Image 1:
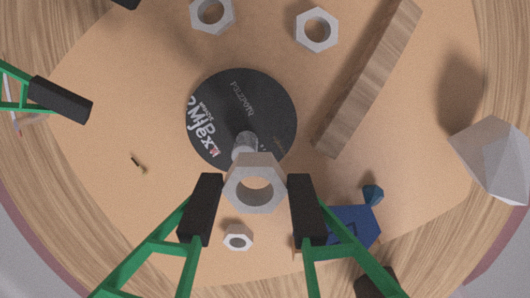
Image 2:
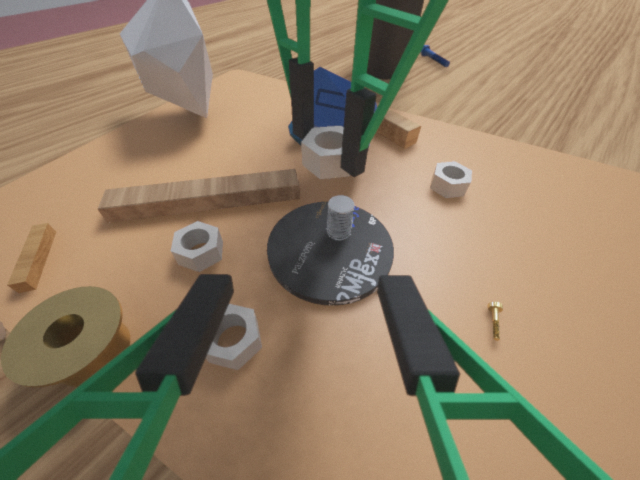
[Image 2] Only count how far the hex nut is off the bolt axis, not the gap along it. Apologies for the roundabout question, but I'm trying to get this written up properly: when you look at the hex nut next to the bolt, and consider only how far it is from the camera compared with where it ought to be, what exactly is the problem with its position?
It's too far from the camera
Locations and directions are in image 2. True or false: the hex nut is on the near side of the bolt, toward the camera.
False
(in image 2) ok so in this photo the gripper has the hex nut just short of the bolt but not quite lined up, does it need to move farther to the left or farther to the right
farther to the right
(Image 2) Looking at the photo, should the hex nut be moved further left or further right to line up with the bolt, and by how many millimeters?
Further right, 8 mm
